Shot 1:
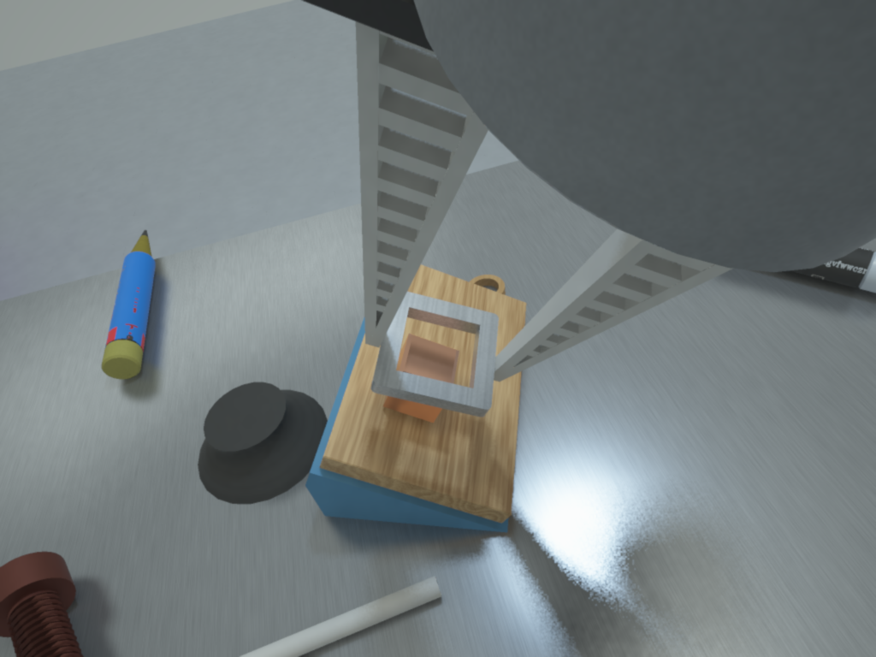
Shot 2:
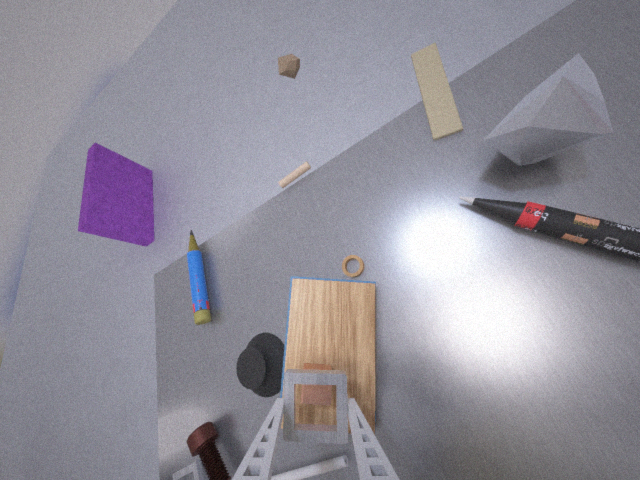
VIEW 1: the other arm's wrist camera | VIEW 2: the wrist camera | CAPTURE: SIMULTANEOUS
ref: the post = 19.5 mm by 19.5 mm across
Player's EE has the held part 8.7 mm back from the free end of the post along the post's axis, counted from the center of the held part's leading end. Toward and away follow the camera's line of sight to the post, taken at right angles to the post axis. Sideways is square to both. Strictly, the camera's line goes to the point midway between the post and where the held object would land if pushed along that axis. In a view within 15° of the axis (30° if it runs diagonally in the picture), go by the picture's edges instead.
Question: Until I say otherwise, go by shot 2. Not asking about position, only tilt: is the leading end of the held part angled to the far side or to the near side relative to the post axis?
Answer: near side
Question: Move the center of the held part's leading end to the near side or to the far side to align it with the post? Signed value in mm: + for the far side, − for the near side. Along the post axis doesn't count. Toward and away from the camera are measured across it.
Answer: -5
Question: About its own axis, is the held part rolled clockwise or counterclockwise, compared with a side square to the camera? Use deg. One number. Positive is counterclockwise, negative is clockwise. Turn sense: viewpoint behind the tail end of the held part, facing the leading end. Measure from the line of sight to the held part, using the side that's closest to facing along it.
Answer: 9
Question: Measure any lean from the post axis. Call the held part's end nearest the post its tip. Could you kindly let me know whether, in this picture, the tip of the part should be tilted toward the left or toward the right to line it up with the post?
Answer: The tip should be tilted toward the left.
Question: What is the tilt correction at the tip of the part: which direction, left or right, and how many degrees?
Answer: Left, 4°
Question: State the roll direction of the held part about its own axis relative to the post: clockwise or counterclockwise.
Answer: counterclockwise
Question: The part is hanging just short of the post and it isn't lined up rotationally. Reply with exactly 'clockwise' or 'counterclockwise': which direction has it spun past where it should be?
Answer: counterclockwise
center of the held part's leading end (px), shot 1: (435, 355)
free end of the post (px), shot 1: (431, 360)
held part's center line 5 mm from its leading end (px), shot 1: (439, 347)
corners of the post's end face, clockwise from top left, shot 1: (413, 334), (456, 349), (449, 386), (403, 371)
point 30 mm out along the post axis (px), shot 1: (460, 304)
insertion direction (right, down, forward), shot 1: [-0.31, 0.61, 0.73]
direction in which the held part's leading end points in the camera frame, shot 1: [-0.23, 0.54, 0.81]
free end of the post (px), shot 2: (316, 388)
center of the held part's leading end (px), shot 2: (315, 402)
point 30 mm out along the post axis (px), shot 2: (317, 408)
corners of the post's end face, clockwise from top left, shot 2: (304, 373), (330, 375), (329, 403), (302, 401)
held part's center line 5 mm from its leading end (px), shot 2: (315, 406)
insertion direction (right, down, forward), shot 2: [0.00, 0.24, 0.97]
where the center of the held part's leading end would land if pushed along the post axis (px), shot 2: (315, 396)
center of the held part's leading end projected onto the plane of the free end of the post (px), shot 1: (428, 370)
